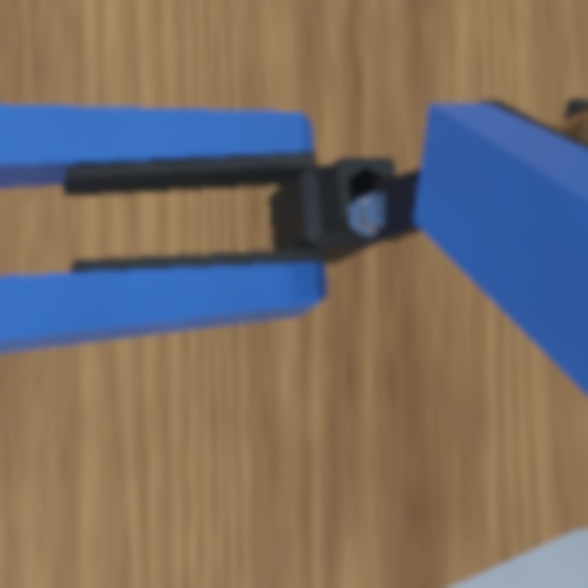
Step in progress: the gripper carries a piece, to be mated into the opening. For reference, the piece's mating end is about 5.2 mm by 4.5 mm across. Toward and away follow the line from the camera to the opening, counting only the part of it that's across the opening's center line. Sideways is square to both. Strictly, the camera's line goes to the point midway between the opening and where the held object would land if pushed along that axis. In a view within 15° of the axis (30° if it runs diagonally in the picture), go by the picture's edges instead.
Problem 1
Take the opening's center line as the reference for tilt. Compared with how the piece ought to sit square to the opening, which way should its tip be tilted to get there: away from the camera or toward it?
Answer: Toward it

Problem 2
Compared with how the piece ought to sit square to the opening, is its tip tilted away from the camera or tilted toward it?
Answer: Away from the camera

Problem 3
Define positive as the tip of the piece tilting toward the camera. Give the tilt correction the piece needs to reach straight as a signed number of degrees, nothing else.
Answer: 5

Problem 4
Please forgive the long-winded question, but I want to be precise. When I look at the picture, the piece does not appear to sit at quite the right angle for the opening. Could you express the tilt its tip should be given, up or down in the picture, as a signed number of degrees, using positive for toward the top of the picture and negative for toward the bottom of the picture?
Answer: -4°

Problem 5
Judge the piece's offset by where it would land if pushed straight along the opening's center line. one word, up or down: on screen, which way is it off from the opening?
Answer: down

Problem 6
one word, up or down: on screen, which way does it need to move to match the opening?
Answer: up

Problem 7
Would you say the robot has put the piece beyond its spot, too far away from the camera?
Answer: No

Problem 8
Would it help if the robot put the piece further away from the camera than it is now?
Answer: Yes

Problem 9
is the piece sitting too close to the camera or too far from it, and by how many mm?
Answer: too close to the camera, 3.8 mm
